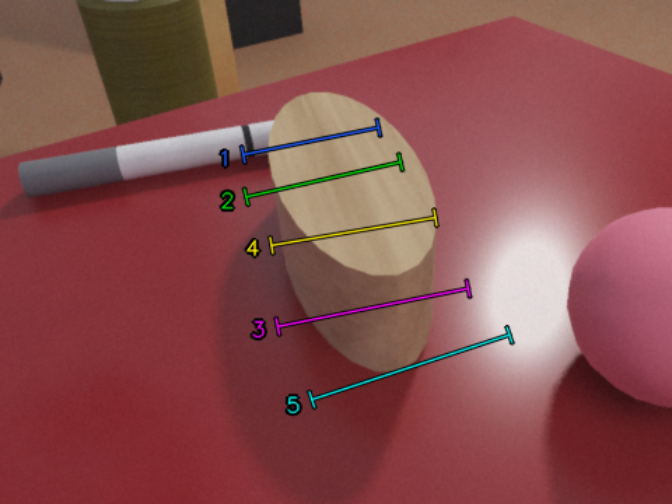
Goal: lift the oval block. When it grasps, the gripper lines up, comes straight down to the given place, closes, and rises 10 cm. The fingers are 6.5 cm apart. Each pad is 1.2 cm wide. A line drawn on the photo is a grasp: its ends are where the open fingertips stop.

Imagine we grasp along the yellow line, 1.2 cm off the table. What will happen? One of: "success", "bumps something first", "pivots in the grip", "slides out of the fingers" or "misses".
success
